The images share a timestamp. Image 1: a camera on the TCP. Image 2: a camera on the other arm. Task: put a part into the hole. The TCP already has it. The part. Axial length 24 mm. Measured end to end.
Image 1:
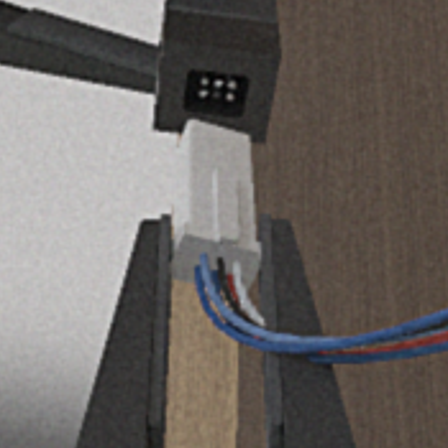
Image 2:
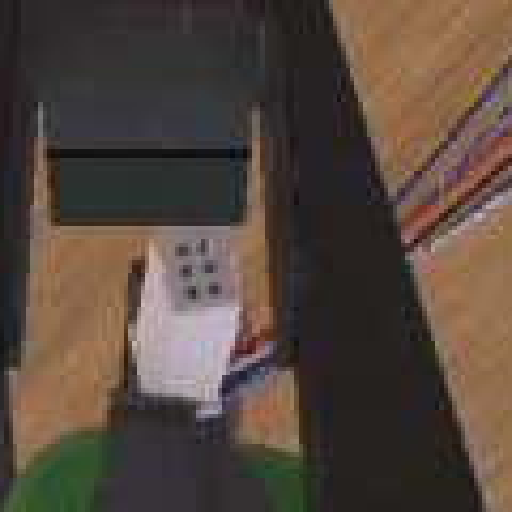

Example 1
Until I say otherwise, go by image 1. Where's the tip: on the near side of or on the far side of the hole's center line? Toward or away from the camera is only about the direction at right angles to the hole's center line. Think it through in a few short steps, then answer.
Image 1: tip at [212, 145], hole at [215, 93]
Image 2: tip at [197, 266], hole at [148, 129]
Let g be the gap along the axis, d the offset away from image 1's camera, and s the offset to the right in image 1
s ≈ -0.5 mm
In image 1 it looks 6.7 mm out along the axis: 0.48 g + 0.88 d = 6.7
In image 2 it looks 12.0 mm out along the axis: 0.49 g - 0.12 d - 0.86 s = 12.0
Solving: g = 22.5 mm, d = -4.6 mm
Answer: near side
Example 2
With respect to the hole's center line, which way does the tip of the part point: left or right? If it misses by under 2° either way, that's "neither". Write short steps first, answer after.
Tip at [212, 145]
20 mm back along its center line: [214, 242]
If it were straight, that would be at [211, 232]
The difference has a component of 2.6 px right
At about 8.49 px/mm, that's 2.6 / 8.49 = 0.3 mm
Its tail end leans asin(0.3 / 20) = 1° that way, so its tip points left
Answer: neither
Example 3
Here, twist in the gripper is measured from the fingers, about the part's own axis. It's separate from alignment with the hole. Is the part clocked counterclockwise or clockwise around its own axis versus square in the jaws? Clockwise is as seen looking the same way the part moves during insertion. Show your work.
Across its tip, its midline runs from [181, 136] to [242, 154]
Square in the fingers, that would run from [179, 145] to [244, 145]
So it's rolled about 20° clockwise
Answer: clockwise
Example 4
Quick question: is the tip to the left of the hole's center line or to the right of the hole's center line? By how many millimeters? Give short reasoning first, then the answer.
Tip at [212, 145], hole at [215, 93]
Gap along the axis ≈ 22.3 mm
Pushed straight in, it lands at [212, 66]
Its miss has a component of 3.4 px left
Scale that way ≈ 6.91 px/mm
Offset = 3.4 / 6.91 = 0.5 mm
Answer: 0.5 mm left
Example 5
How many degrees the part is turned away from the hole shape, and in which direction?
12° clockwise
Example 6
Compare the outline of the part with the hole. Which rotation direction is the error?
Clockwise
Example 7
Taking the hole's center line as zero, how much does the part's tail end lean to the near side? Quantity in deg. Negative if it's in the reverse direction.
-4
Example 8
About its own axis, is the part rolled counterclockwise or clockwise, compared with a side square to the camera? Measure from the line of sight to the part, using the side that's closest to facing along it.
clockwise
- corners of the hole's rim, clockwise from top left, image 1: [187, 68], [250, 76], [243, 118], [181, 111]
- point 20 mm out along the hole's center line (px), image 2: [148, 243]
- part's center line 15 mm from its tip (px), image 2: [182, 334]
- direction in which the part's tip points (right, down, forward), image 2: [0.08, -0.53, -0.84]
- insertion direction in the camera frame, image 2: [0.00, -0.55, -0.83]
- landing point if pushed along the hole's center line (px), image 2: [202, 141]
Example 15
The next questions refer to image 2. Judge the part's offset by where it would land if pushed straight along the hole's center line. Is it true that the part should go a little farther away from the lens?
Yes
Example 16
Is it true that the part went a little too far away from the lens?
No
